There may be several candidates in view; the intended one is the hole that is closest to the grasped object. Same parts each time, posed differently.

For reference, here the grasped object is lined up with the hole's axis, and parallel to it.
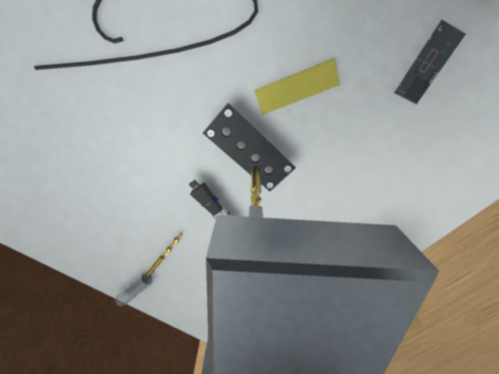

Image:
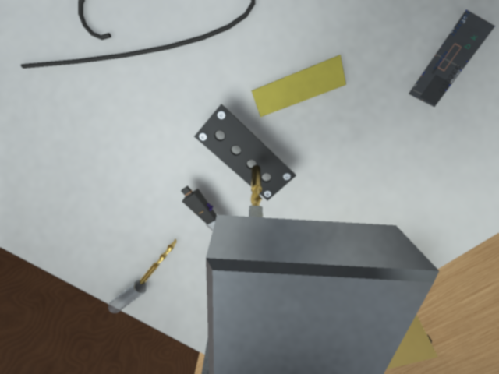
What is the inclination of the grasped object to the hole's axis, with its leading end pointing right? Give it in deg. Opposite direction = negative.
-3
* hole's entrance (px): (251, 164)
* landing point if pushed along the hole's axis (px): (256, 164)

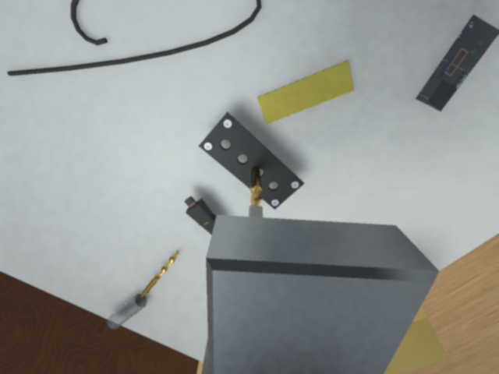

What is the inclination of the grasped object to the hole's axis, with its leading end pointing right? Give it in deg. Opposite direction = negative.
0
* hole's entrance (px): (258, 173)
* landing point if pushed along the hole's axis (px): (255, 169)
